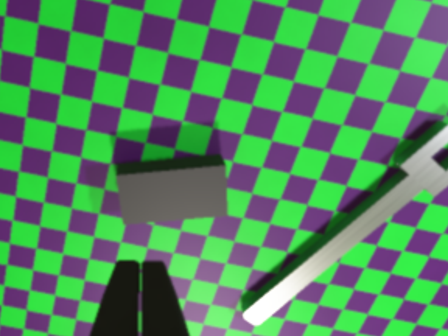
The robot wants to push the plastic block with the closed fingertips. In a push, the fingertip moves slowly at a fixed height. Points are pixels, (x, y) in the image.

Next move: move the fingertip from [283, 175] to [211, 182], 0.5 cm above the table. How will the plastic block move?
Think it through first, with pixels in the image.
In the image, it goes mostly left.
The center of mass is at [171, 189].
The push's line passes through the center of mass.
Pushing left, through the center of mass, slides it with almost no turn.
Answer: It slides along with almost no turn.
